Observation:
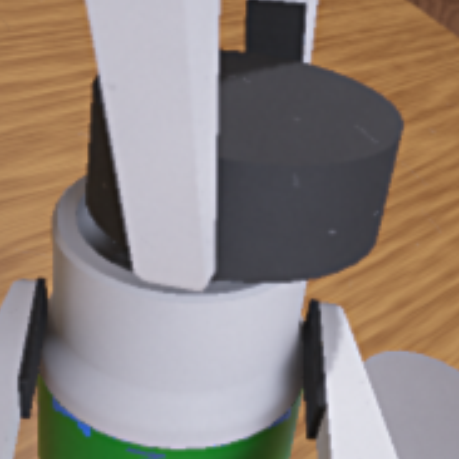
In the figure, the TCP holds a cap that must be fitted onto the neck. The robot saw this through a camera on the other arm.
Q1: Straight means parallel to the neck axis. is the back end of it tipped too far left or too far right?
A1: right
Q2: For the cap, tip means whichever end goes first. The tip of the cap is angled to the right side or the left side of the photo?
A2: It is angled to the left side.
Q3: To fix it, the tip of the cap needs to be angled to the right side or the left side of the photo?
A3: It needs to be angled to the right side.
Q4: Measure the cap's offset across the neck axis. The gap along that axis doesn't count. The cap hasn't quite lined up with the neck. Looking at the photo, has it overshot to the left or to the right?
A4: It has overshot to the right.
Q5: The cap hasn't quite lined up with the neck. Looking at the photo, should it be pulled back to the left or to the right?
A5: It should be pulled back to the left.
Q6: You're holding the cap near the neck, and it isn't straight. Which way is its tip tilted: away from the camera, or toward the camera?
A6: toward
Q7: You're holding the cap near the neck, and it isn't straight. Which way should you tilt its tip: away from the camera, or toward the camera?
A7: away
